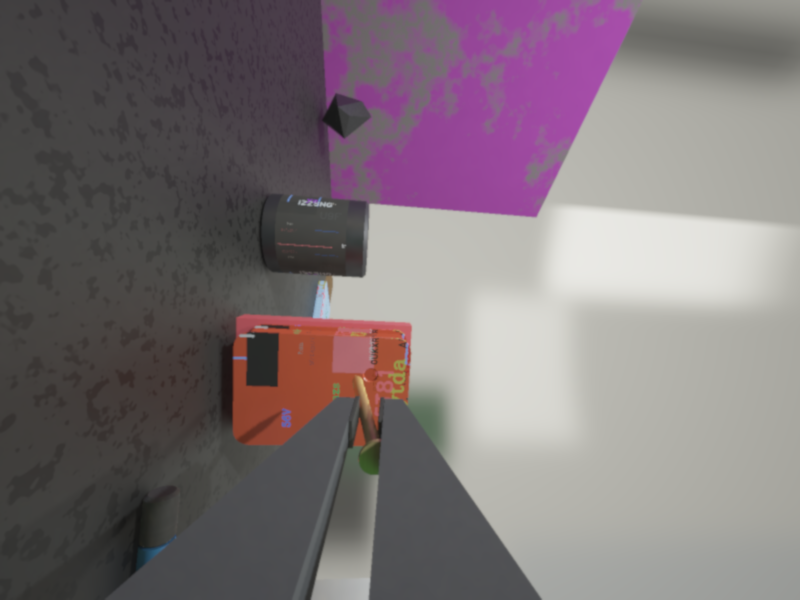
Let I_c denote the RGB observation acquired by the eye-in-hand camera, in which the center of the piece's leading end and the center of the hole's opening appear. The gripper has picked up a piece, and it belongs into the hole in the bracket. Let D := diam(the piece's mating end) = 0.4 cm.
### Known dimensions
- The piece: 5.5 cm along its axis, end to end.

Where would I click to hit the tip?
(355, 375)
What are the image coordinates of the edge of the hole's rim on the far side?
(370, 381)
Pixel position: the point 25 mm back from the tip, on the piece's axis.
(362, 402)
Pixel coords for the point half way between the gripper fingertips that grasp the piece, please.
(369, 408)
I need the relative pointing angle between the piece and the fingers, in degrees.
12
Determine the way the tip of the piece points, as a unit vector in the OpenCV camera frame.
[-0.23, -0.13, 0.96]
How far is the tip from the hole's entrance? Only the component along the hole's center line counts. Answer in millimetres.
20 mm
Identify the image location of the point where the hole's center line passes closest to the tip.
(370, 391)
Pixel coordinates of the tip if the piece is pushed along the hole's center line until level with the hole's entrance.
(357, 361)
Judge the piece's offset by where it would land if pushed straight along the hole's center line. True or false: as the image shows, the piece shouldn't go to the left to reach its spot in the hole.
True
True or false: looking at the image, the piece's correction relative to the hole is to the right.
True
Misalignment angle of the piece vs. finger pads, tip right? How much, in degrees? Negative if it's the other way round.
-12
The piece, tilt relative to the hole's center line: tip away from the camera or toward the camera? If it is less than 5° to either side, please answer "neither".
neither
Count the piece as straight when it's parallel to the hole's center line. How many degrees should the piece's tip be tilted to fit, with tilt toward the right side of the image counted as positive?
8°
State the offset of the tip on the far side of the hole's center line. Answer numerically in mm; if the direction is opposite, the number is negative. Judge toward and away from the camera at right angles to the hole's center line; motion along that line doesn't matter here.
-6
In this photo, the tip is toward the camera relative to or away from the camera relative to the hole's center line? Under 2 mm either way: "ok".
toward
